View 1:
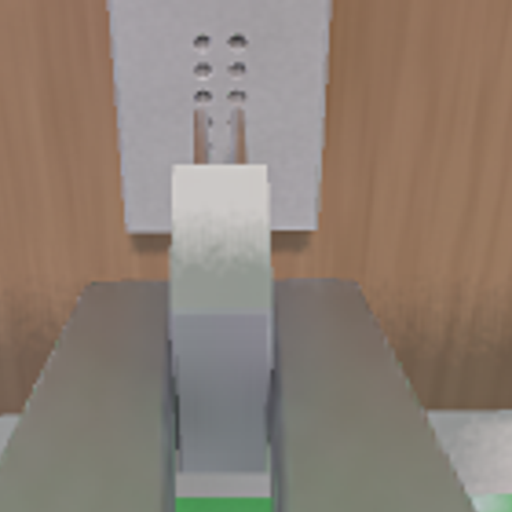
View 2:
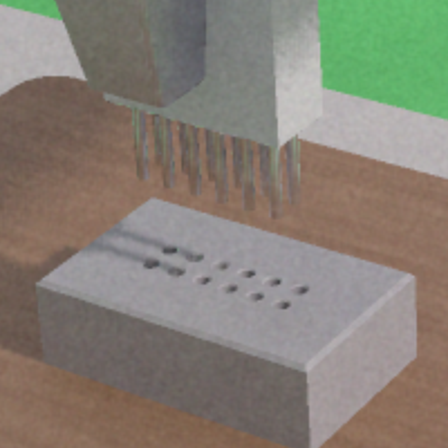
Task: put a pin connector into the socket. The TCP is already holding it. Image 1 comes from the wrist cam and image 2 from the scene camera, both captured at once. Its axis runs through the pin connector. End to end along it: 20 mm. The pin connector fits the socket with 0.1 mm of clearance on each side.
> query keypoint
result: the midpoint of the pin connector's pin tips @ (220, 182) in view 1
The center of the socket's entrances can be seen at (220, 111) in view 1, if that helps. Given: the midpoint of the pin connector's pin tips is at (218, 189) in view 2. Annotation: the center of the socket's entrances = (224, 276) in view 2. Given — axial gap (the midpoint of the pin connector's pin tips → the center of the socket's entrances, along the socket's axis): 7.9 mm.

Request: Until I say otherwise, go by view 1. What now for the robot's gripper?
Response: It's lined up and straight, so push it straight in.
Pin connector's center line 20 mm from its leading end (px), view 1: (222, 397)
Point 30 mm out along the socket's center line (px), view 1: (224, 422)
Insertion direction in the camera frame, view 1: [-0.01, -0.72, 0.69]
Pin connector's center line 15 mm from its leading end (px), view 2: (206, 16)
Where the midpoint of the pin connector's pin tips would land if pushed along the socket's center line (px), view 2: (224, 275)
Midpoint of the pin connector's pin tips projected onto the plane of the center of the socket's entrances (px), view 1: (219, 112)
